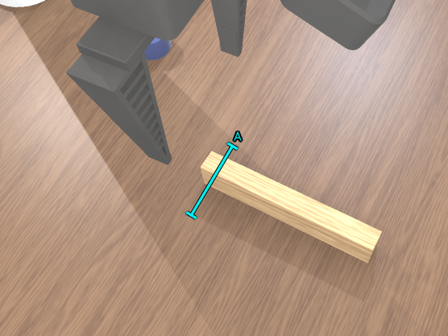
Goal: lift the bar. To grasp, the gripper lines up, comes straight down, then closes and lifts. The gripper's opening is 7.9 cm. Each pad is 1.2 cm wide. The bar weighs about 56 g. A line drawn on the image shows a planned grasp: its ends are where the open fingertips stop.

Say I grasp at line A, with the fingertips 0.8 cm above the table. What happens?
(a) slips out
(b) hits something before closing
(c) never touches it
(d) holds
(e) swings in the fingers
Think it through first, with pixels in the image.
Open fingertips: [191, 215] and [232, 146]
Way in: clear.
The fingers overlap it by 2.2 cm from their tips.
Width at the pads: 1.8 cm
Once gripped, the pads press on it head-on.
Weight: about 56 g
Center of mass: [288, 206], 7.5 cm horizontally from the middle of where it's gripped
The pads can hold that.
Answer: d
